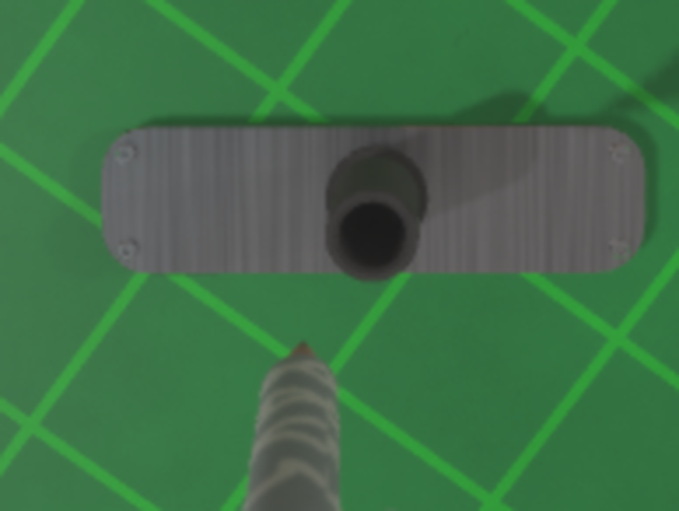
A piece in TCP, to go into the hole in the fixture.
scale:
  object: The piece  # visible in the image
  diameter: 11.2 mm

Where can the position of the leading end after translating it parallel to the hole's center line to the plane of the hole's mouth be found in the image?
(318, 281)
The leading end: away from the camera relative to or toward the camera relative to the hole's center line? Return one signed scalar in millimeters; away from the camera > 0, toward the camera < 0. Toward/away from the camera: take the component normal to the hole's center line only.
11
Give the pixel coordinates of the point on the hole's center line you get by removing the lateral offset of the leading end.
(365, 291)
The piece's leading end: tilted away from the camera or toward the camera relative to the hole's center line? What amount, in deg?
Away, 2.8°
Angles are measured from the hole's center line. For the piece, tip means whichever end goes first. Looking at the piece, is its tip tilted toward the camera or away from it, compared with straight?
away
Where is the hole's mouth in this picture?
(372, 236)
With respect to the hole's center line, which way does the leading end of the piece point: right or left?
Left
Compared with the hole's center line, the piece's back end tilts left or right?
Right
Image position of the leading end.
(303, 343)
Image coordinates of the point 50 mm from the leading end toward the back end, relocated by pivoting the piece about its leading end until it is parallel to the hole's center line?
(273, 466)
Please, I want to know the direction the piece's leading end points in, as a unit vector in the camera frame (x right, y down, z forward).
[-0.07, -0.04, 1.00]
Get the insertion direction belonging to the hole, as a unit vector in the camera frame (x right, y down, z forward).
[-0.01, -0.08, 1.00]
